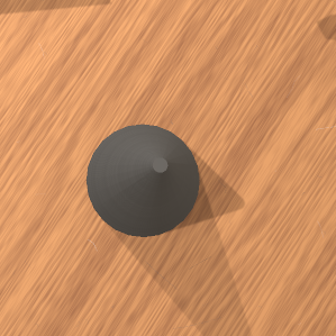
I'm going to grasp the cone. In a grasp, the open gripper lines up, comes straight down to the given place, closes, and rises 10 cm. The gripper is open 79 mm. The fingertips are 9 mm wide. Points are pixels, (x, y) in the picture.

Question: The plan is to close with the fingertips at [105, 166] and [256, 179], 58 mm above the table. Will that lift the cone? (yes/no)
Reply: yes
